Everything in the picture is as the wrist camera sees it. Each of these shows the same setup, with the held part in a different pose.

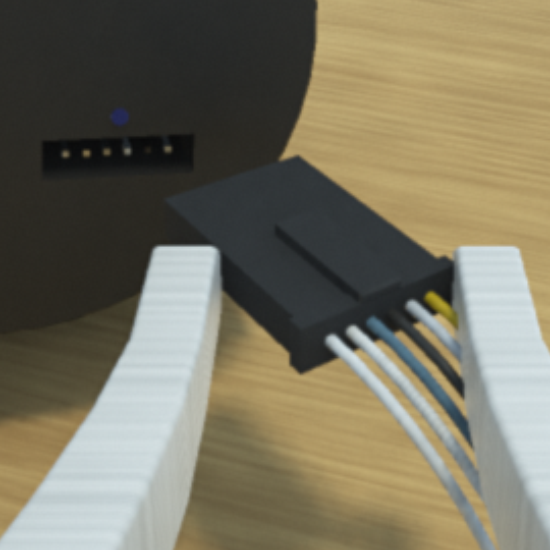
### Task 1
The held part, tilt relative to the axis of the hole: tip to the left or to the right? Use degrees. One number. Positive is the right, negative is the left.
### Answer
-18
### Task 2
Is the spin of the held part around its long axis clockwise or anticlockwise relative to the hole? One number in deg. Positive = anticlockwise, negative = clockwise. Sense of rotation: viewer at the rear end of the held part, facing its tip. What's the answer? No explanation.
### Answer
5

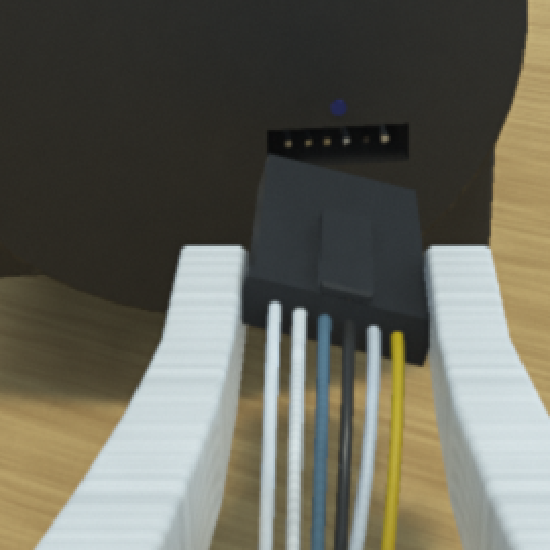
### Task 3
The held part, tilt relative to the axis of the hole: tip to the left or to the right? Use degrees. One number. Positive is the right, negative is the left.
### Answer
7
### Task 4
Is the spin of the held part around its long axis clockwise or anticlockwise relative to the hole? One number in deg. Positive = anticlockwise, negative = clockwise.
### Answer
-16

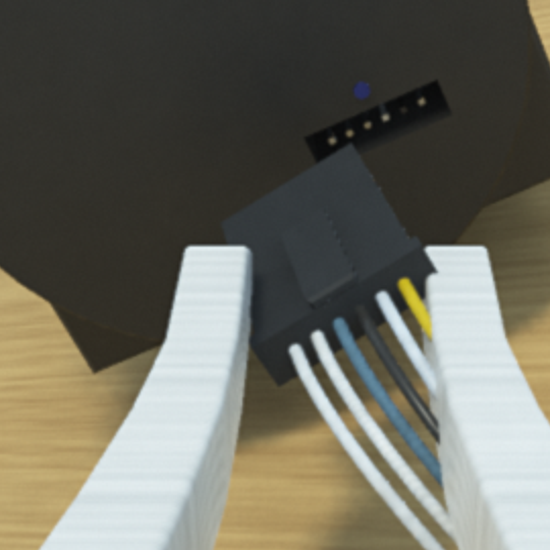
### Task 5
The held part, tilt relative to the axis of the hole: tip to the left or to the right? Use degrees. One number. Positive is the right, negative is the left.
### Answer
-7
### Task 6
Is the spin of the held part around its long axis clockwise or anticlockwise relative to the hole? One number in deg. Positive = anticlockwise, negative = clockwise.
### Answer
5

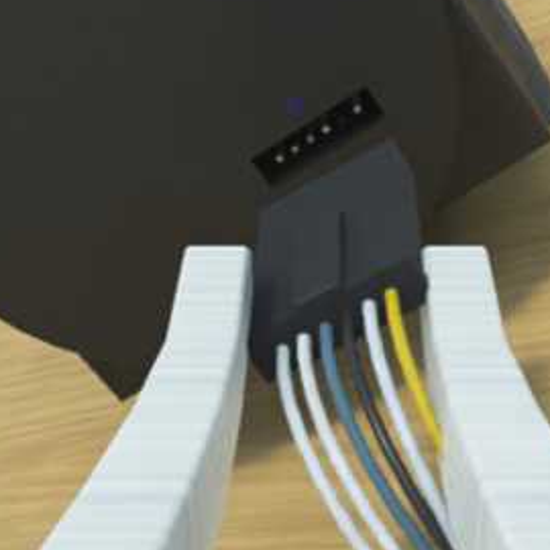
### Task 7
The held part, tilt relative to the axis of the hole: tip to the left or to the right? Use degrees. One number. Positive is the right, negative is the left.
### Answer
2
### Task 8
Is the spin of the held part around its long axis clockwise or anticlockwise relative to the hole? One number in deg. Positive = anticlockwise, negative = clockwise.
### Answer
-3

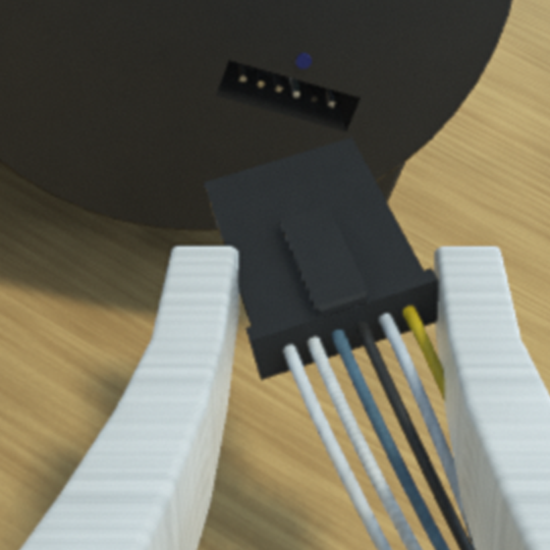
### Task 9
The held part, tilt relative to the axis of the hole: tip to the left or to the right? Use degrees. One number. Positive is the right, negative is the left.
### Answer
-8
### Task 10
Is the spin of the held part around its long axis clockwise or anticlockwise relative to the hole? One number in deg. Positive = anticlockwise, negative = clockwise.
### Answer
32

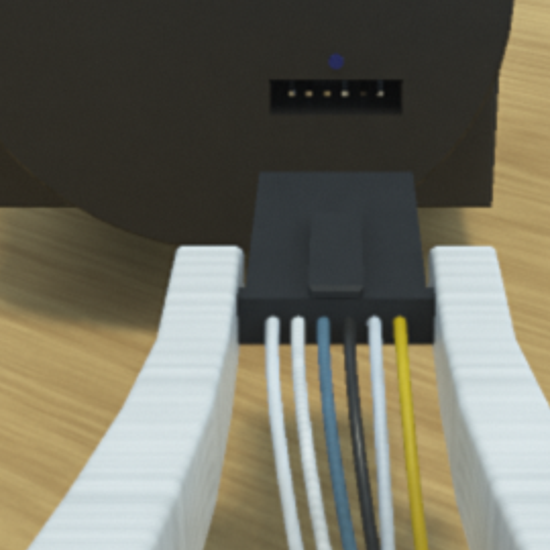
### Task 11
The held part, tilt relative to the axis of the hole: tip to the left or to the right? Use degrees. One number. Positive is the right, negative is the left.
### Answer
0
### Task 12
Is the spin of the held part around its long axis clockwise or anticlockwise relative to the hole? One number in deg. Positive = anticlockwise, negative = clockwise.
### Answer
0

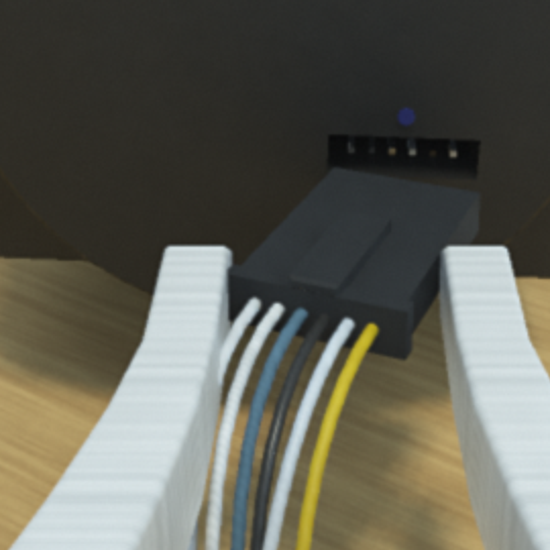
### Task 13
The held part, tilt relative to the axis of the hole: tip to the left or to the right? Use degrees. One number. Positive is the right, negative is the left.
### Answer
22
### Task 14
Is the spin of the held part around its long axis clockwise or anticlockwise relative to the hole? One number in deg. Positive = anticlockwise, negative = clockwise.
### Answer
3
